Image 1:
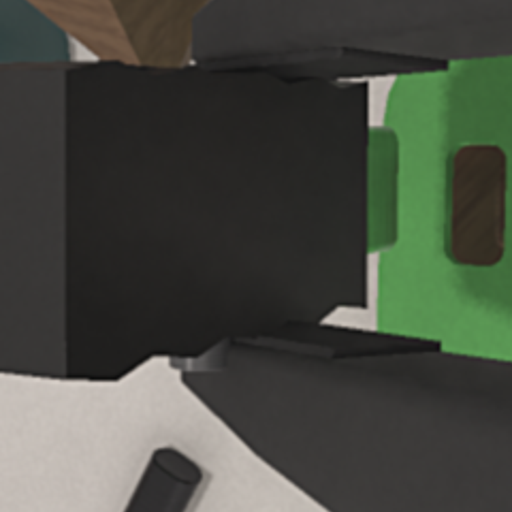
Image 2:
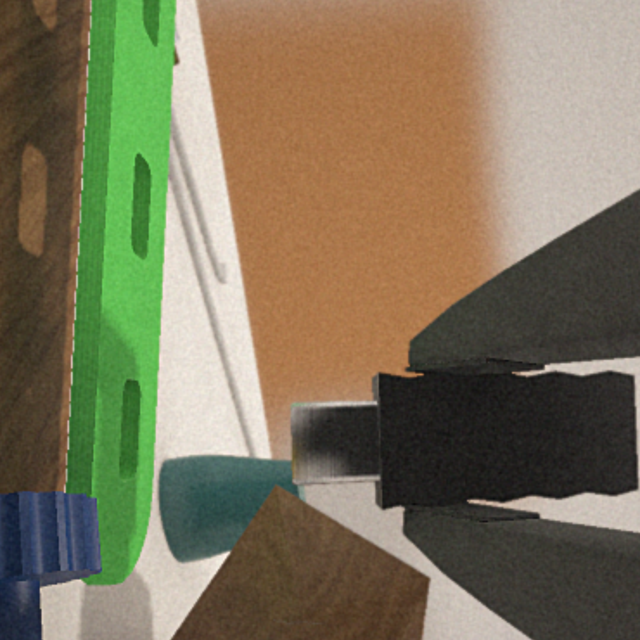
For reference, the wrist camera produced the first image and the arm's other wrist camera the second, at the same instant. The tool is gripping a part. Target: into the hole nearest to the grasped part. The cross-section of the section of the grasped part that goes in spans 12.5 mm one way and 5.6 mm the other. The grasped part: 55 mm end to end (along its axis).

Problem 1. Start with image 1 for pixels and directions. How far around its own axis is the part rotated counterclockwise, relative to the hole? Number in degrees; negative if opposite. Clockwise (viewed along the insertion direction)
0
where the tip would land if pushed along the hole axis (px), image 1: (438, 191)
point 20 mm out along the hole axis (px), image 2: (278, 434)
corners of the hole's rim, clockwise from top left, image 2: (123, 377), (141, 381), (136, 479), (118, 482)

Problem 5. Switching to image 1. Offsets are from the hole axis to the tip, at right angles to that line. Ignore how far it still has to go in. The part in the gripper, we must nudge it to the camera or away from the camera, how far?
To the camera, 4 mm.

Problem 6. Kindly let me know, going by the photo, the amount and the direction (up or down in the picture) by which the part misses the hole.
Up, 1 mm
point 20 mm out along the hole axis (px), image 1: (420, 202)

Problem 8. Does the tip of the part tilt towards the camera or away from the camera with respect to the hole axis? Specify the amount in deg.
5° towards

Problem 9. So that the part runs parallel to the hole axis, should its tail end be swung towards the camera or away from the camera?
towards
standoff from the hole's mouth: 21 mm
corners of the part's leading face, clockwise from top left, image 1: (351, 129), (398, 129), (398, 247), (350, 245)

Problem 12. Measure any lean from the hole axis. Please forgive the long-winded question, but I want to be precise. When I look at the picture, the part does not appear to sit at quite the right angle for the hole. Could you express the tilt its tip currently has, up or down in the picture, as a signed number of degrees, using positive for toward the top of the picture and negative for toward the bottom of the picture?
+4°
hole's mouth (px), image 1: (475, 204)
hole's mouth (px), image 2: (130, 430)

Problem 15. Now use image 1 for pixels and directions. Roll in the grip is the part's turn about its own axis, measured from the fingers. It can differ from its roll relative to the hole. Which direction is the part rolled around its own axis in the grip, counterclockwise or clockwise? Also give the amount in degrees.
0°
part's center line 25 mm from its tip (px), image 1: (247, 199)
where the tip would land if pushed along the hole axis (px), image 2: (140, 439)
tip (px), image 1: (374, 188)
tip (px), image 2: (291, 443)

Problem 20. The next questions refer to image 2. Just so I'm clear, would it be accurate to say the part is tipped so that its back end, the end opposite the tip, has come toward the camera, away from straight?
No

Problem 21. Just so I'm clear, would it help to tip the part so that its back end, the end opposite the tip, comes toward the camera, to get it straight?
Yes
